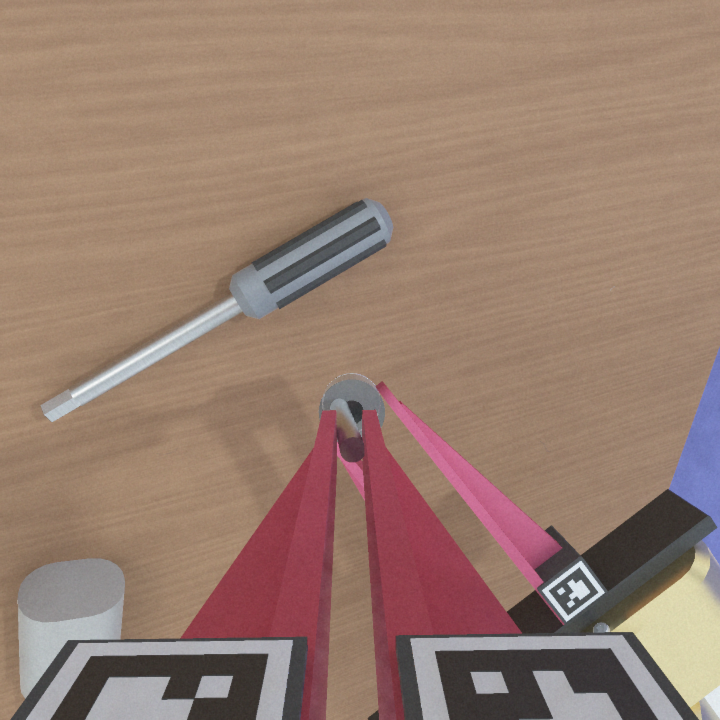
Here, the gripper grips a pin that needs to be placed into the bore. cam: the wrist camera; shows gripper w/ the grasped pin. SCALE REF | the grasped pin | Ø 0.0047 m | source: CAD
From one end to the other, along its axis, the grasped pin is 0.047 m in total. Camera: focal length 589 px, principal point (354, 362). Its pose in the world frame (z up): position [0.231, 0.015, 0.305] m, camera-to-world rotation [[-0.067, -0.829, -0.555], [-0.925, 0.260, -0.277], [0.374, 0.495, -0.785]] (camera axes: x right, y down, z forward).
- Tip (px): (339, 407)
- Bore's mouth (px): (351, 412)
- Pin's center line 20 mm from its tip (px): (343, 421)
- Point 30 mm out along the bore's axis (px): (352, 431)
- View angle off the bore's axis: 8°

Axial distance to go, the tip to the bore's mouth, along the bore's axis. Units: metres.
Can't tell exactly from nearly end-on: about 0.000 to 0.012 m. A look from the side would help.
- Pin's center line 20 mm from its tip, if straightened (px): (337, 418)
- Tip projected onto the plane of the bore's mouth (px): (339, 406)
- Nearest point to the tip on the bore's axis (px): (351, 413)

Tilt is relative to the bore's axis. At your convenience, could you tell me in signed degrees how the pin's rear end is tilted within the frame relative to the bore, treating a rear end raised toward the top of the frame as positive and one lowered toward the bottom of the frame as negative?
-2°

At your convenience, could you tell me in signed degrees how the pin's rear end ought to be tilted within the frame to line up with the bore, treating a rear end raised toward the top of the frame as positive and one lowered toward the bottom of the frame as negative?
+2°

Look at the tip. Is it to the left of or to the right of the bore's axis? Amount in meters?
0.003 m left

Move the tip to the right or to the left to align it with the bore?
Right

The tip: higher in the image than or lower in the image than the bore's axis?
Higher

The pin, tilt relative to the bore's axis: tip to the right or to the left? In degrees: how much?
4° left

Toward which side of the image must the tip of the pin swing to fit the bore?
Right

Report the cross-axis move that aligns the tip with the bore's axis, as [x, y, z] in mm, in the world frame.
[-1.6, -2.7, 1.9]

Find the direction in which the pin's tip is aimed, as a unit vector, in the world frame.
[-0.47, -0.23, -0.85]

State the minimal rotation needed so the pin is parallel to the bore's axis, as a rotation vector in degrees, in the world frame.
[-3, 3, 1]
